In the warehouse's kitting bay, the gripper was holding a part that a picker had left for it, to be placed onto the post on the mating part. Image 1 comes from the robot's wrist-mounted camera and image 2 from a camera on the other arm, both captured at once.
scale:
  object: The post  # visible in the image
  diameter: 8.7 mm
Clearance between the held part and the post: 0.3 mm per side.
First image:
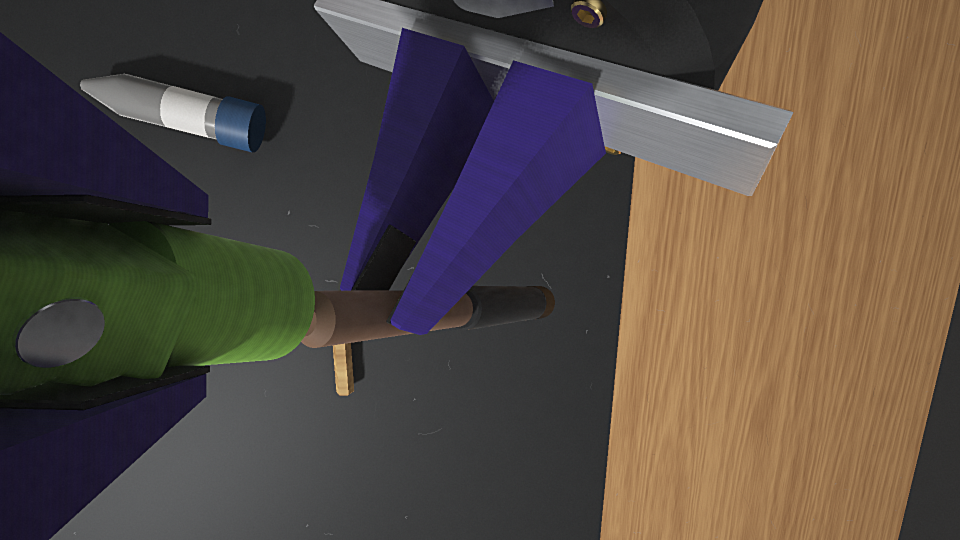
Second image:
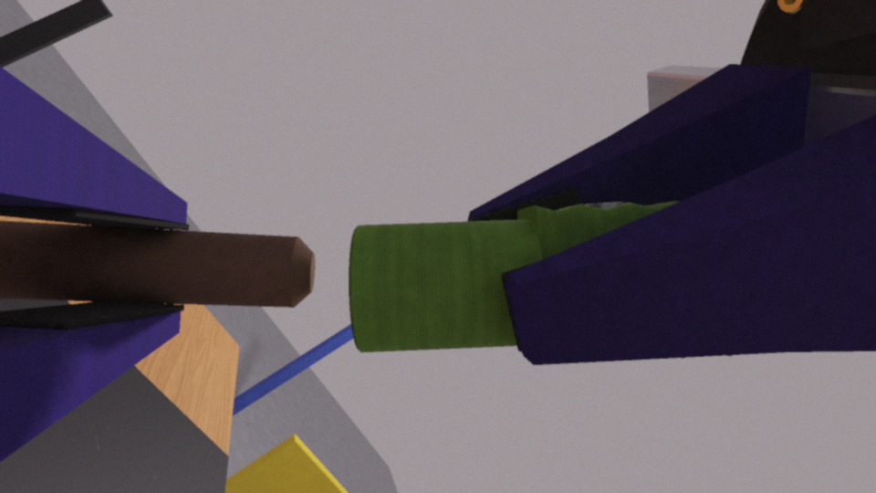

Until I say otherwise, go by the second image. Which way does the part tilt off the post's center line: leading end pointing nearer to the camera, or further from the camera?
further
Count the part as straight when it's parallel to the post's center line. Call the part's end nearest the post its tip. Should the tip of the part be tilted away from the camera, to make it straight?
No
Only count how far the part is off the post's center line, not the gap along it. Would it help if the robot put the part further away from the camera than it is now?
Yes
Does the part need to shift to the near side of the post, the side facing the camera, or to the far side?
far
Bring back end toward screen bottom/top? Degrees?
Toward screen bottom, 4°
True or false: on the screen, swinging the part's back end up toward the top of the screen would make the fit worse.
True
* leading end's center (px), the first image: (270, 304)
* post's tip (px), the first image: (304, 320)
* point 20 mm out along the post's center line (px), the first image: (167, 330)
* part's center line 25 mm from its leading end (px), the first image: (70, 290)
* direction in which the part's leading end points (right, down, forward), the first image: [0.31, 0.12, 0.94]
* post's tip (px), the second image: (312, 272)
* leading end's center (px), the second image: (359, 288)
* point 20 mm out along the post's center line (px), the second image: (470, 279)
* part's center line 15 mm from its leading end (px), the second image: (482, 283)
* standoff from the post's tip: 5.7 mm
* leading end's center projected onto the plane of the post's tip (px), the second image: (309, 286)
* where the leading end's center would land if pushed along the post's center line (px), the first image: (301, 303)
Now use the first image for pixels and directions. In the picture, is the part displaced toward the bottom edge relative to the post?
No
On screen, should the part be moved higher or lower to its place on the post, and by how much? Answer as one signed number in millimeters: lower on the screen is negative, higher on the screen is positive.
-2.5 mm
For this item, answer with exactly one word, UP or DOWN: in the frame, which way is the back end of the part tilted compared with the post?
UP
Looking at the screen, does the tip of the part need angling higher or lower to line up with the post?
Higher
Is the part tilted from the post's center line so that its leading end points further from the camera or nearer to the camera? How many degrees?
further, 8 deg
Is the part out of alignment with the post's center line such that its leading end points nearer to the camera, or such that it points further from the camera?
further
